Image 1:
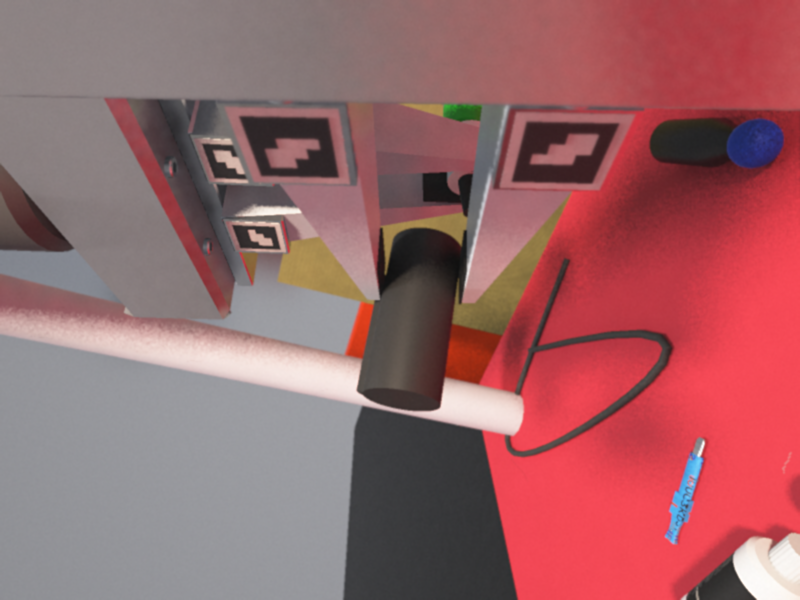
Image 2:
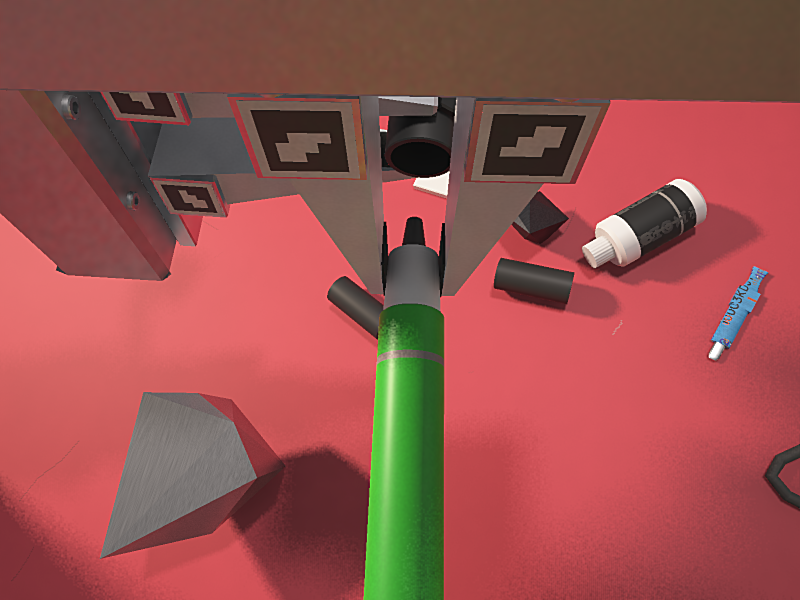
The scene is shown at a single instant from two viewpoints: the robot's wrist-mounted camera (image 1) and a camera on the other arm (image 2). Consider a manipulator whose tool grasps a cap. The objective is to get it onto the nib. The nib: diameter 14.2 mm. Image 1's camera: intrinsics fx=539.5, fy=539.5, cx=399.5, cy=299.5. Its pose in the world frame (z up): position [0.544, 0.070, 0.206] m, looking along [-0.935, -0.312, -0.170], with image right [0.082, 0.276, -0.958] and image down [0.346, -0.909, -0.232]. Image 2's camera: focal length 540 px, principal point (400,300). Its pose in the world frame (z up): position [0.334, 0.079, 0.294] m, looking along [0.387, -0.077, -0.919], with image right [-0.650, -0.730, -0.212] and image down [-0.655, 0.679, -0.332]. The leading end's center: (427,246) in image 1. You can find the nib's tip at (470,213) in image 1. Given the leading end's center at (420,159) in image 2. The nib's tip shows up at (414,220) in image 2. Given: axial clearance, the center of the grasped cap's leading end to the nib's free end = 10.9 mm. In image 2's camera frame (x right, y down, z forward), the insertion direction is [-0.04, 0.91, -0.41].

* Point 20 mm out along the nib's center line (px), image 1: (472,277)
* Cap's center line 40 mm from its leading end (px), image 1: (402,393)
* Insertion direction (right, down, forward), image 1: [0.05, -0.89, 0.46]
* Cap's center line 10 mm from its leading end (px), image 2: (423,125)
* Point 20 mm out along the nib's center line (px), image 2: (416,160)
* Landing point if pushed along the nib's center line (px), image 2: (419,195)
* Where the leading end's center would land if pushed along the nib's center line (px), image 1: (428,212)
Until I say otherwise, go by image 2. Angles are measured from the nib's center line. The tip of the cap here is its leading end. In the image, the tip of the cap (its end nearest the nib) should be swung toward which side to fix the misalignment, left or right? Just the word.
right
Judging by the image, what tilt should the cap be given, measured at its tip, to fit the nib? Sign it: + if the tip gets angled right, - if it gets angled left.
3°
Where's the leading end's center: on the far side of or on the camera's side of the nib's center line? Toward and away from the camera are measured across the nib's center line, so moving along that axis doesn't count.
Camera's side
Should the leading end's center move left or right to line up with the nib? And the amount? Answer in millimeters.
Left, 1.2 mm
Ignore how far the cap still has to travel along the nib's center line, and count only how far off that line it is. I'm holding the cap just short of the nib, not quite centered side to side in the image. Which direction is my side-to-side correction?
Leftward.
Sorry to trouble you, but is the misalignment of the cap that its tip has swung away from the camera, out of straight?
Yes
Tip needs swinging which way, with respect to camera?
Toward the camera.
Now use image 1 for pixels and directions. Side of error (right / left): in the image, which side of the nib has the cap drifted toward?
Left
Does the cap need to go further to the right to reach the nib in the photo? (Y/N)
Y
